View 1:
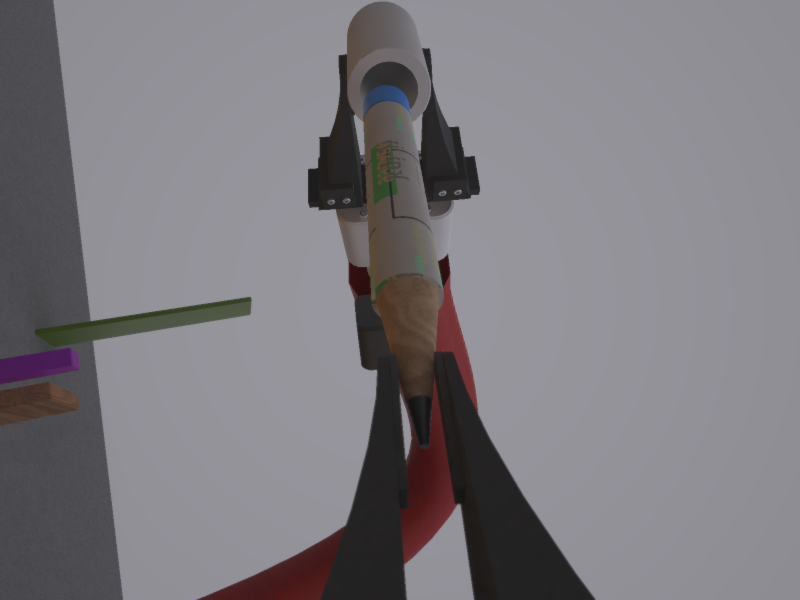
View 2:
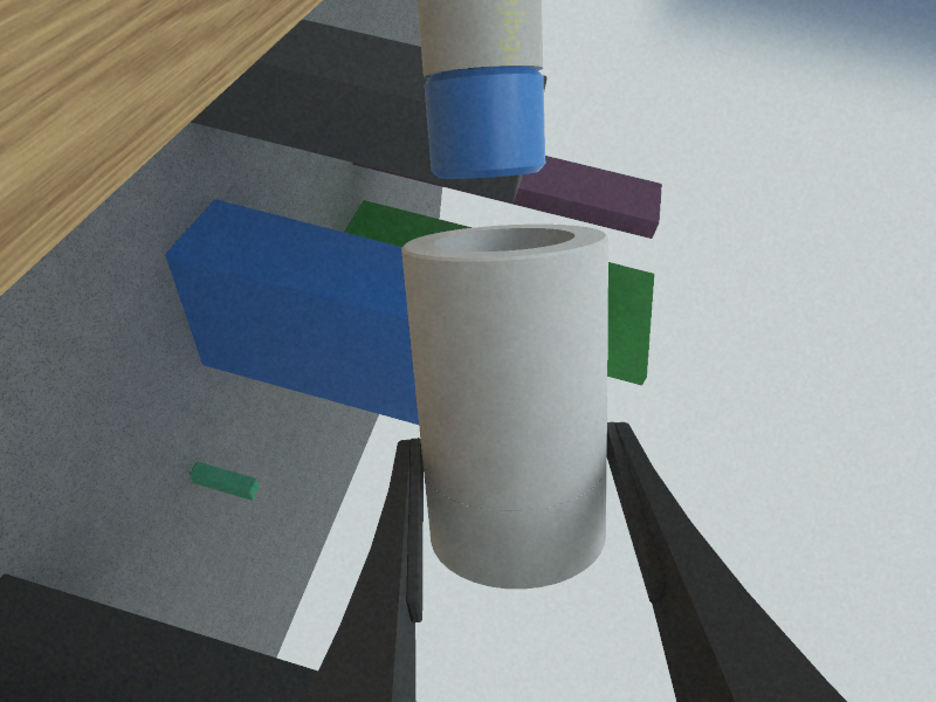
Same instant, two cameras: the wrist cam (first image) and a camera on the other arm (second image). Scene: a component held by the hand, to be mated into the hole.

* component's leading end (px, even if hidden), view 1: (385, 106)
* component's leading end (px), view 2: (488, 174)
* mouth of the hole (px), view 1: (389, 91)
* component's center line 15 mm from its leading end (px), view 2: (482, 60)
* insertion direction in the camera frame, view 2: [0.07, 0.94, 0.32]
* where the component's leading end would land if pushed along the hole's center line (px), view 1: (384, 95)
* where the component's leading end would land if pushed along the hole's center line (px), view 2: (492, 240)
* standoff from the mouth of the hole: 9.6 mm
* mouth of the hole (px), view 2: (503, 238)

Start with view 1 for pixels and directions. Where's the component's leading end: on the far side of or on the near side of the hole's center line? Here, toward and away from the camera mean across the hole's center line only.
far side

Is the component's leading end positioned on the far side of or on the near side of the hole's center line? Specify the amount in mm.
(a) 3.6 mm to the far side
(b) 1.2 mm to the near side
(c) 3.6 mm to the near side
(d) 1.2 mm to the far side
d
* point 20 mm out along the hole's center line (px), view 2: (496, 96)

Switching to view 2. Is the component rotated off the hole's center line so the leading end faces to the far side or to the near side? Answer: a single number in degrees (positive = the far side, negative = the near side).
0
